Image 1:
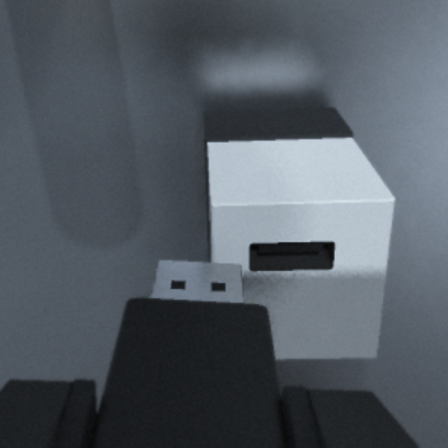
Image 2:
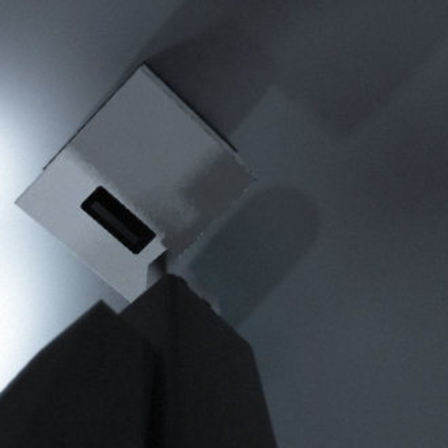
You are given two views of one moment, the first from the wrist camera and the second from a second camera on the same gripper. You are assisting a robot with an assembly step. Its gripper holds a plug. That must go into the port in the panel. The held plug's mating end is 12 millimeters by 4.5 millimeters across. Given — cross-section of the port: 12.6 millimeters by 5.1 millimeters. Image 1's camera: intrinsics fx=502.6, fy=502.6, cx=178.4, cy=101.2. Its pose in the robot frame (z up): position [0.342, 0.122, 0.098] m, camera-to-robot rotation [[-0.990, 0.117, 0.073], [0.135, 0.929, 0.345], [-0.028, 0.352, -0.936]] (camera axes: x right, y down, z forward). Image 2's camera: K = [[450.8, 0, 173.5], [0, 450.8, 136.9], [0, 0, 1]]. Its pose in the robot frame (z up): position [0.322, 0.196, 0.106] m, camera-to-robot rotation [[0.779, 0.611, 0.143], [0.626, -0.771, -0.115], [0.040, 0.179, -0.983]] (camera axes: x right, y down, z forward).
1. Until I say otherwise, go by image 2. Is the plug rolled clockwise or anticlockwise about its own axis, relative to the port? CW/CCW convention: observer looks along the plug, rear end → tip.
clockwise

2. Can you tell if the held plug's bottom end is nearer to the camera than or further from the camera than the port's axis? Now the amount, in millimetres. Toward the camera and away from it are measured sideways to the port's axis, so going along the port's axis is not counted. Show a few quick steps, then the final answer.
Image 2: tip at x=182, y=280, port at x=118, y=220
Image 1: tip at x=199, y=274, port at x=291, y=256
Let g be the gap along the axis, d the offset away from image 2's camera, and s the offset to the right in image 2
s ≈ 10.6 mm
In image 2 it looks 7.2 mm out along the axis: 0.36 g + 0.91 d - 0.18 s = 7.2
In image 1 it looks -0.5 mm out along the axis: 0.63 g - 0.69 d + 0.36 s = -0.5
Solving: g = 2.9 mm, d = 8.9 mm
Final answer: further, 8.9 mm

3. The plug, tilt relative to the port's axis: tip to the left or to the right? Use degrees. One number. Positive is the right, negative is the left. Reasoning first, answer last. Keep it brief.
Tip at x=182, y=280
20 mm back along its center line: x=188, y=377
If it were straight, that would be at x=192, y=365
The difference has a component of 4.0 px to the left
At about 8.51 px/mm, that's 4.0 / 8.51 = 0.5 mm
Its rear end leans asin(0.5 / 20) = 1° that way, so its tip points to the right
Final answer: 1
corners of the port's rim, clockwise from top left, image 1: x=249, y=243, x=335, y=241, x=333, y=269, x=249, y=271
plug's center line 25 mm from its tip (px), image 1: x=190, y=430
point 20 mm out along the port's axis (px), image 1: x=324, y=371
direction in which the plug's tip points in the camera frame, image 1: [0.07, -0.28, 0.96]
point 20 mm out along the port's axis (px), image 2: x=104, y=281
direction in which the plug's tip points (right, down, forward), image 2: [-0.01, -0.26, 0.96]
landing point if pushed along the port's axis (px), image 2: x=181, y=272
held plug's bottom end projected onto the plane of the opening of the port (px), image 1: x=198, y=261

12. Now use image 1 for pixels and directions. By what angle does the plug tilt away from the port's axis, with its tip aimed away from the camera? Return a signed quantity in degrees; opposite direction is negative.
5
